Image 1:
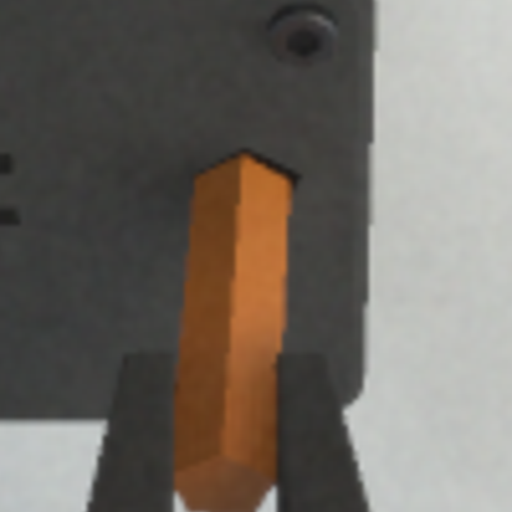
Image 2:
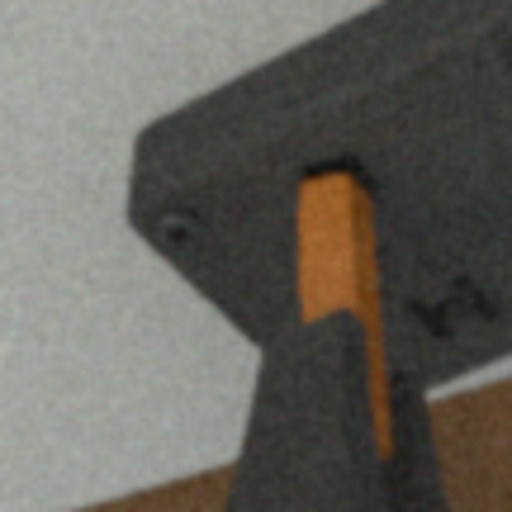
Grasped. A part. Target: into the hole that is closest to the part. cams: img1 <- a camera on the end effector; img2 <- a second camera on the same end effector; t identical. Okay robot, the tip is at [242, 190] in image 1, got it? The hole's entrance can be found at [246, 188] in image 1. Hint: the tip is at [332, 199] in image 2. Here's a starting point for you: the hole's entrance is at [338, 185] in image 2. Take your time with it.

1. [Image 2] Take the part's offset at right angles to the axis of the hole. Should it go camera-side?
Yes.
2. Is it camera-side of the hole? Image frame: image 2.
No.
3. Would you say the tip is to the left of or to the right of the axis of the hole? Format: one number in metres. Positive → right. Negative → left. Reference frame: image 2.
-0.001
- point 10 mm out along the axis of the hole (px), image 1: [246, 280]
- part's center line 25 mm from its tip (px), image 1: [225, 437]
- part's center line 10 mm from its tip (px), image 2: [336, 276]
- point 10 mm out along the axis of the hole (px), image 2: [340, 258]
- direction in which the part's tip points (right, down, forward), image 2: [-0.04, -0.63, 0.78]
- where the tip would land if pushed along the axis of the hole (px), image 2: [331, 190]
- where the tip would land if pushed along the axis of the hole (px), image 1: [242, 179]
